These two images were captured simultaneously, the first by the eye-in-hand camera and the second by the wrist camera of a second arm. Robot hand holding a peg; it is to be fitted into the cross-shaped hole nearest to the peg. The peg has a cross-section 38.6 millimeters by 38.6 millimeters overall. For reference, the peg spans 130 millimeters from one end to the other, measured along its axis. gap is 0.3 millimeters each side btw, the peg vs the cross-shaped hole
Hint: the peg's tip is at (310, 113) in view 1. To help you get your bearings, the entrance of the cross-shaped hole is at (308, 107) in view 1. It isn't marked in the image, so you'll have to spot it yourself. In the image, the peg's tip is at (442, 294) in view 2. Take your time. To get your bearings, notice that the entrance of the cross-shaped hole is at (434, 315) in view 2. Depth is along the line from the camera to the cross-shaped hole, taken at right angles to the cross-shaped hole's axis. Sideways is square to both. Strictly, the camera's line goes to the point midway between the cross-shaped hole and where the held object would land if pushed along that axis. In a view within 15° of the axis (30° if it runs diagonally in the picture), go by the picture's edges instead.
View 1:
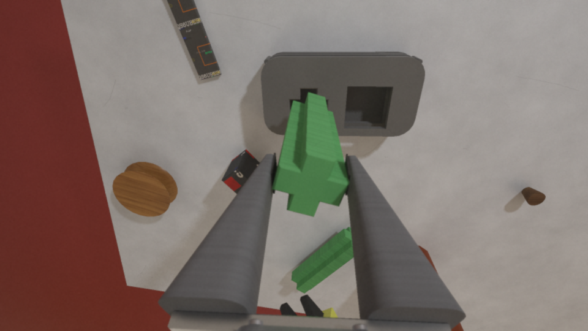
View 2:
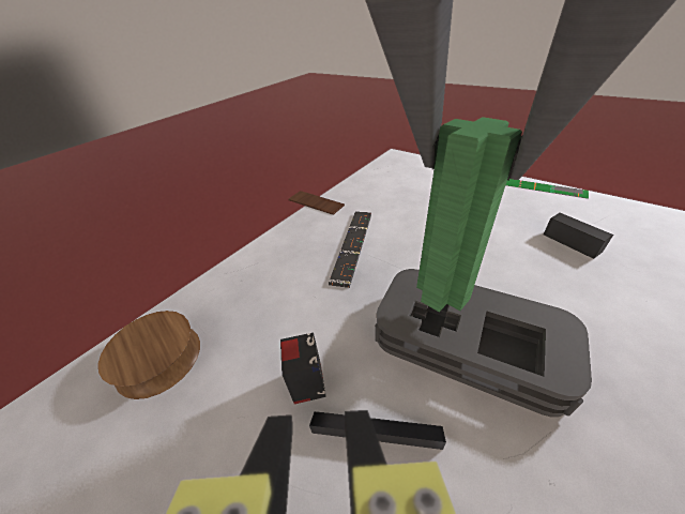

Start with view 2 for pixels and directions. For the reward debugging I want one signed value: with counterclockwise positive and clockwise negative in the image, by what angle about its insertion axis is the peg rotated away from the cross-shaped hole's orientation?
-16°
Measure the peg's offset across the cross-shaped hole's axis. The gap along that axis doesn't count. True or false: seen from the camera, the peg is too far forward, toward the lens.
False
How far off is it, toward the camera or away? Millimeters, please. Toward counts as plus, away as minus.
-2.5 mm
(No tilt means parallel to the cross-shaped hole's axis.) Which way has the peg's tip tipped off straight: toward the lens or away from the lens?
Toward the lens, by 3°.
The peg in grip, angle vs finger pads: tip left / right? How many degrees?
0°
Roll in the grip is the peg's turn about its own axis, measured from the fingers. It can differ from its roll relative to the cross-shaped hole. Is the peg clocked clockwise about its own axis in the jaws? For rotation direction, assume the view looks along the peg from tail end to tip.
Yes
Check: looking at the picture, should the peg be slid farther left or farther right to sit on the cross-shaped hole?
Farther left
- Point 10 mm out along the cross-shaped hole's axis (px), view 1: (308, 111)
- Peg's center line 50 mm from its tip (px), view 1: (310, 132)
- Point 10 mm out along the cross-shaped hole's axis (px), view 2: (435, 307)
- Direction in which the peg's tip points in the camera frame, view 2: [0.05, 0.78, 0.63]
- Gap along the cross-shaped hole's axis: 25.4 mm
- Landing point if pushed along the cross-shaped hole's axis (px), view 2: (438, 313)
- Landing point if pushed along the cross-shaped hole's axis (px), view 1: (310, 105)
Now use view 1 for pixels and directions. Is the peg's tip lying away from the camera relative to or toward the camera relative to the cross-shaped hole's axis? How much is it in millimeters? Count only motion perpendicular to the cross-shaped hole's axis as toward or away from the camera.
Toward, 2.8 mm
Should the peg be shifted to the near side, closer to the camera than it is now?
No
